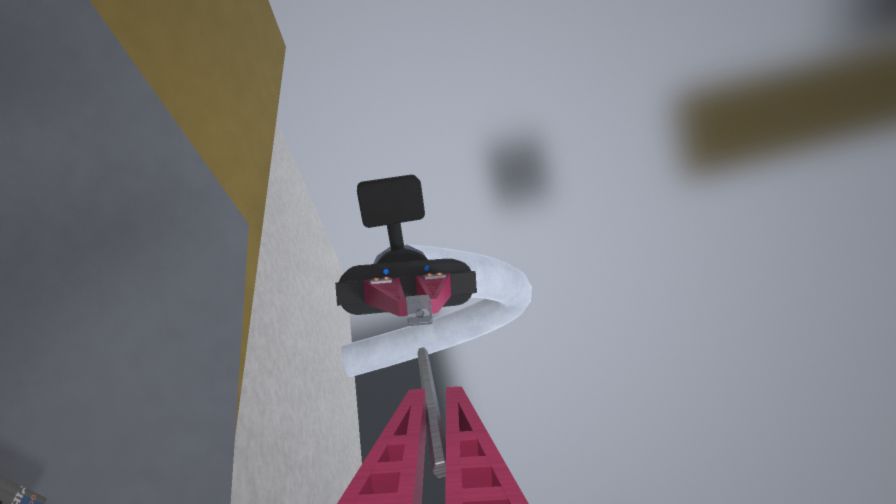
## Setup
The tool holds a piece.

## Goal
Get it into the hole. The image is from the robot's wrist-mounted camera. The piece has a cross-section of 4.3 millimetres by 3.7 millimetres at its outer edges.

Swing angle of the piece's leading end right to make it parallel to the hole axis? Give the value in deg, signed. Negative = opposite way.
0.2
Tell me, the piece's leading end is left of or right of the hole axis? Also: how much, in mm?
Left, 1.1 mm
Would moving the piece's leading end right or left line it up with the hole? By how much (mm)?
Right, 1.1 mm
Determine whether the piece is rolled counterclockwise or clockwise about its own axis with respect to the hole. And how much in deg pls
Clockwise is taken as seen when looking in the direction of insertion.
Hard to tell from this view: probably between 10.0° clockwise and 21.0° counterclockwise. I'd look again from closer, or from another side.
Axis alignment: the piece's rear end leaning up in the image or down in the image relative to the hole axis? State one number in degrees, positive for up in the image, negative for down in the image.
-3.0
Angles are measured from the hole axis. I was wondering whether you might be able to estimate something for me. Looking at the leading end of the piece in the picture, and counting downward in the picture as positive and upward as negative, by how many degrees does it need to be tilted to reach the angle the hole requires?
+3.0°
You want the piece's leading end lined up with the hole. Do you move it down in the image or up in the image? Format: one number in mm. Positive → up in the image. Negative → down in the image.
6.2
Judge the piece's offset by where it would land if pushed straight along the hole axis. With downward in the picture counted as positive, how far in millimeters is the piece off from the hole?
+6.2 mm
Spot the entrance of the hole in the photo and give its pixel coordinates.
[419, 313]
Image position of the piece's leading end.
[422, 351]
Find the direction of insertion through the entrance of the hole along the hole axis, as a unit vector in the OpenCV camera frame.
[-0.11, -0.04, 0.99]
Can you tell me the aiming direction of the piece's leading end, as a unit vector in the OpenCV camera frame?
[-0.11, -0.09, 0.99]
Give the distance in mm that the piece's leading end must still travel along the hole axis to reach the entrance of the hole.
Can't tell exactly from nearly end-on: about 48 to 72 mm. A look from the side would settle it.
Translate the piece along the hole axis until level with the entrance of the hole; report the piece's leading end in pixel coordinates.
[417, 325]
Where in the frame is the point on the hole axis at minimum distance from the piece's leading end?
[425, 337]
